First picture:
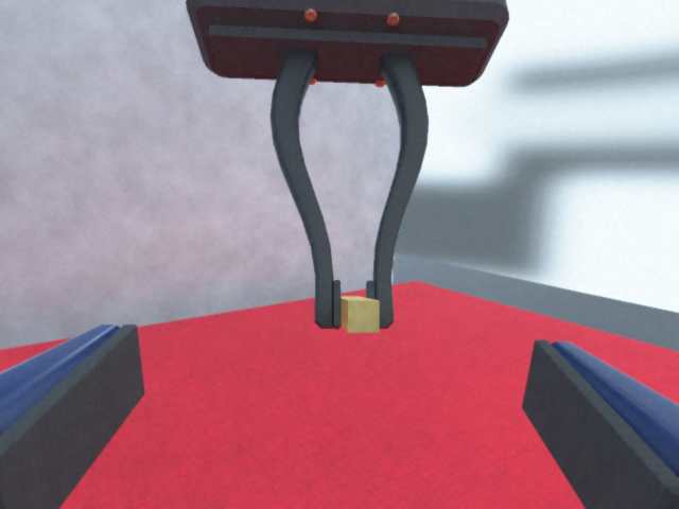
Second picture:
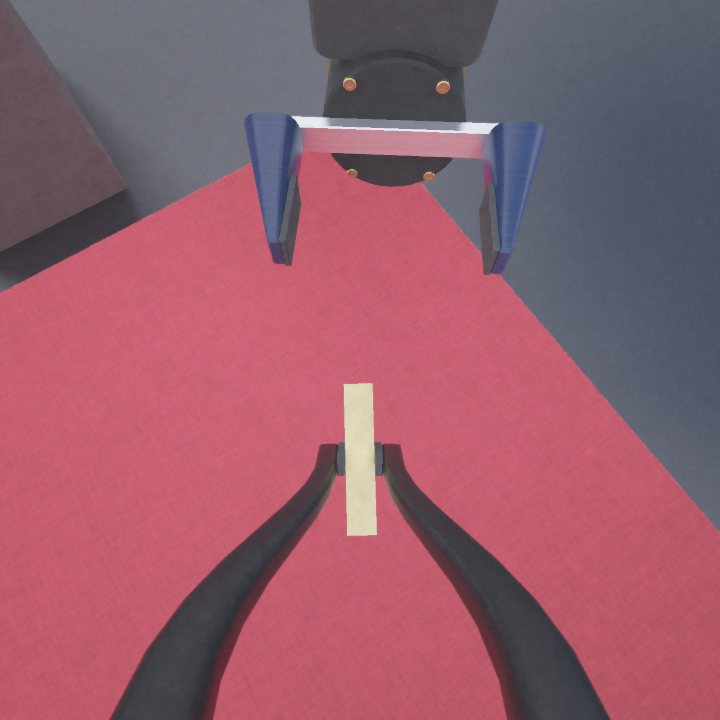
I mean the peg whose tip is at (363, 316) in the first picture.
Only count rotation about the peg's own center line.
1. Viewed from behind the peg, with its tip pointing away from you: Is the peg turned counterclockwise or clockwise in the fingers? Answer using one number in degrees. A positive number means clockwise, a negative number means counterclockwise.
0.0
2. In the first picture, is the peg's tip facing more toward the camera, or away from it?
Toward
